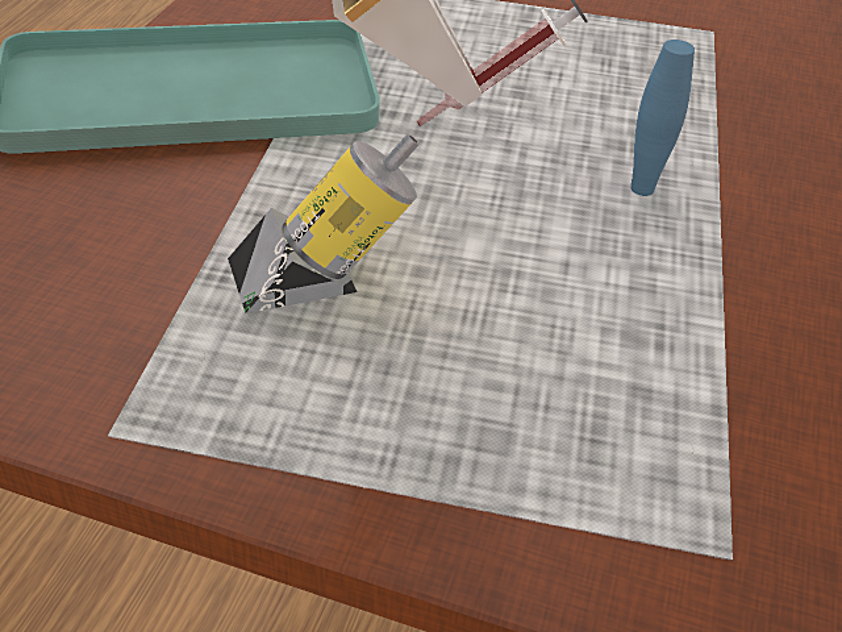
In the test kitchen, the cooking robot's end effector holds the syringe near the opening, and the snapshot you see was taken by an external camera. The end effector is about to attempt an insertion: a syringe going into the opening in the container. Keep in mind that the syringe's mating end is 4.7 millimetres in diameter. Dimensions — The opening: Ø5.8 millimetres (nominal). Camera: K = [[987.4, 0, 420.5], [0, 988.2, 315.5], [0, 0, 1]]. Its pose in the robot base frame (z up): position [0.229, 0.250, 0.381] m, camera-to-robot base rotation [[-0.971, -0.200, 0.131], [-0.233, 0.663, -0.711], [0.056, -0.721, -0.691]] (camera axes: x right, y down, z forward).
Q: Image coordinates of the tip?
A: [418, 123]
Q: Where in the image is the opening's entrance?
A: [413, 139]
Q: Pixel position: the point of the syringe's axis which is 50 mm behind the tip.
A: [495, 68]
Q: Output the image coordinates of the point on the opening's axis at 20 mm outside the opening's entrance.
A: [437, 111]
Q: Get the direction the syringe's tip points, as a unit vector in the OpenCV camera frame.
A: [-0.81, 0.52, 0.28]
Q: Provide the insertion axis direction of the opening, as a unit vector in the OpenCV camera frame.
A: [-0.66, 0.67, 0.34]
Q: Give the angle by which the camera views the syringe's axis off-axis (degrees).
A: 80 degrees
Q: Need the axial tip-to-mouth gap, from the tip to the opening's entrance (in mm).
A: 9 mm
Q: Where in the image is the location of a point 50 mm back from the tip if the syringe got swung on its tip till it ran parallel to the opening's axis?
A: [481, 52]
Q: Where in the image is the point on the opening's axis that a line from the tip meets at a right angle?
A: [423, 127]
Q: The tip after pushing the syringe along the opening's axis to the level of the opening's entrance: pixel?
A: [408, 135]
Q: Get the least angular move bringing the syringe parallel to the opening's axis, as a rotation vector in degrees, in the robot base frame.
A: [-2, 12, 4]
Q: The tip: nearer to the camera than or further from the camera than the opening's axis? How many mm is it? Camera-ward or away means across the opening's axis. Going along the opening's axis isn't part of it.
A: Hard to tell from this view: somewhere between 11 mm nearer and 3 mm further. A closer look or another angle would help.
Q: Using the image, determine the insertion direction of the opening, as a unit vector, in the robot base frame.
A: [0.55, 0.36, -0.76]
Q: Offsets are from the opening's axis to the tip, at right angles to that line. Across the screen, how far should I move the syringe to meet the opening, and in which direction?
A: 3 mm to the right
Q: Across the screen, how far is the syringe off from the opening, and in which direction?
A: 3 mm to the left
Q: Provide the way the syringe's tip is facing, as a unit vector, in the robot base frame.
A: [0.72, 0.33, -0.61]
